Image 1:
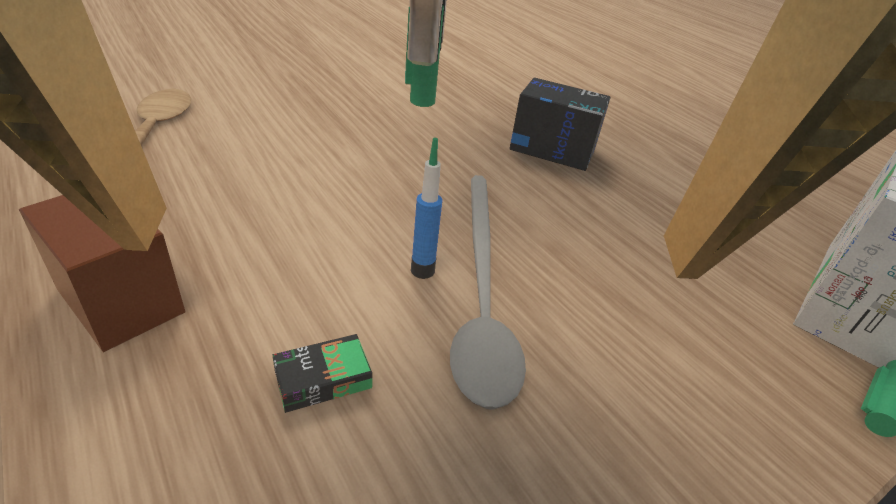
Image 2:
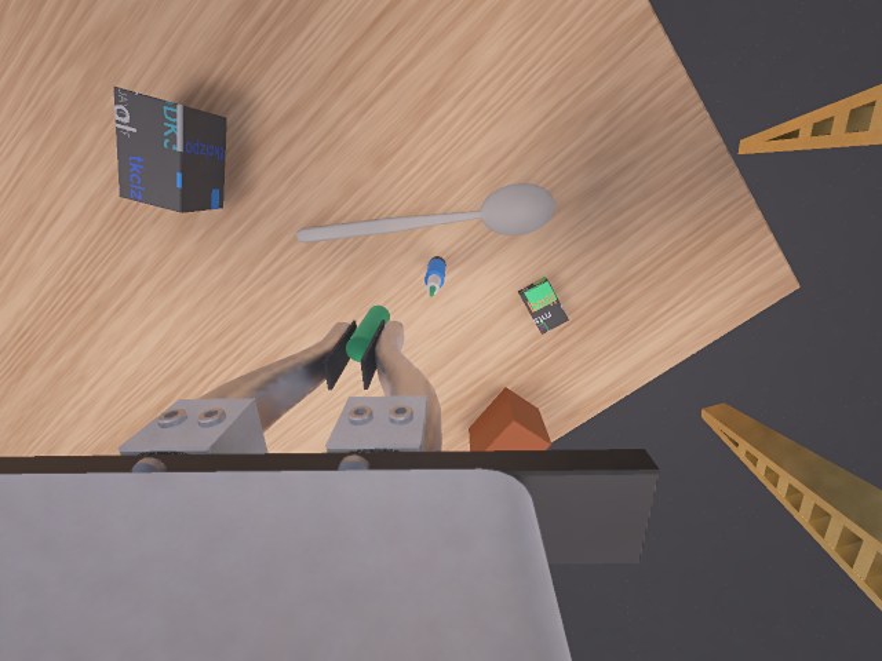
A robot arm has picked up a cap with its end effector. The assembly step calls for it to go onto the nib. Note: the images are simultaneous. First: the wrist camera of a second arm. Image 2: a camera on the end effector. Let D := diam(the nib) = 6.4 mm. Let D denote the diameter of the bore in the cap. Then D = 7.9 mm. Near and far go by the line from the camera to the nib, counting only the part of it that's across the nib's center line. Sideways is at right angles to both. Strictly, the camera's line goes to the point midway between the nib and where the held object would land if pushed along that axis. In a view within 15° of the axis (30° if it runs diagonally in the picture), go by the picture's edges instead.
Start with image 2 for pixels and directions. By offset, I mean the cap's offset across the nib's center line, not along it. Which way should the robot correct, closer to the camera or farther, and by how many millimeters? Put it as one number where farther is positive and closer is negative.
-17.1 mm
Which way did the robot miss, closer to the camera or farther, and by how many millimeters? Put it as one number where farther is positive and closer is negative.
+17.1 mm
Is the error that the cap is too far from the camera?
Yes
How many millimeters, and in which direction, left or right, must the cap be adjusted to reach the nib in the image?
18.0 mm, right
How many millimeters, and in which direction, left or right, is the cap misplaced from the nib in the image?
18.0 mm, left
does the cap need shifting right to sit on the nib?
yes
